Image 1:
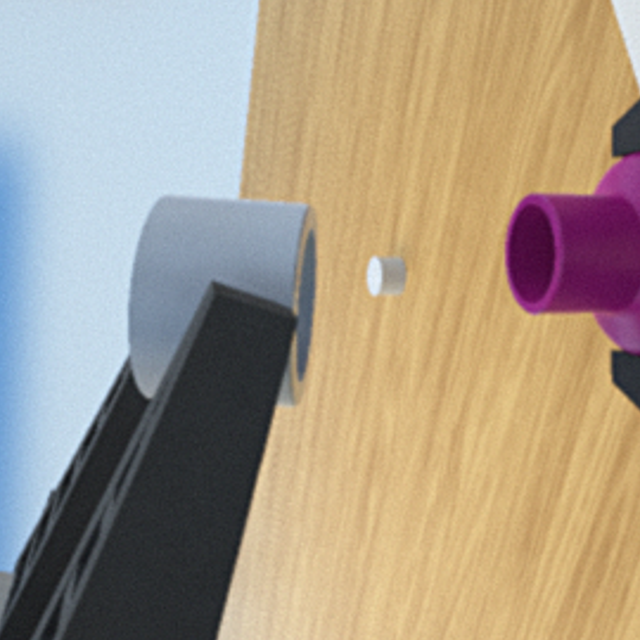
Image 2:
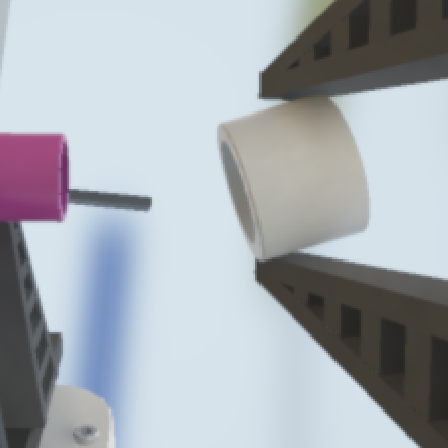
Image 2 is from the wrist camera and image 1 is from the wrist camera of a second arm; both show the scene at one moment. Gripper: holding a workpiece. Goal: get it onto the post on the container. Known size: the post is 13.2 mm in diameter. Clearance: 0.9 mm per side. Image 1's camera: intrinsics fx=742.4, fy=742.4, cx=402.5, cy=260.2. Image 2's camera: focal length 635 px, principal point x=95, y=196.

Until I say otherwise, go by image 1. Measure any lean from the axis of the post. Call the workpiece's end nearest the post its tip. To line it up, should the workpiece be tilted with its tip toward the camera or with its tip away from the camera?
Tilt it 16.8° with its tip away from the camera.
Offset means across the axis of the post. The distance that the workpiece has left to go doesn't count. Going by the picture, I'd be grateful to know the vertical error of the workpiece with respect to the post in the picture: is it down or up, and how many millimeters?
Down, 5.0 mm
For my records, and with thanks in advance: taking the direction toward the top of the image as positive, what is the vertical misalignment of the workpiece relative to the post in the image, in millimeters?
-5.0 mm
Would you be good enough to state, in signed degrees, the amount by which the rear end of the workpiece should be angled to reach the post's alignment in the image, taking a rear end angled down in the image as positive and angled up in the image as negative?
+4.3°
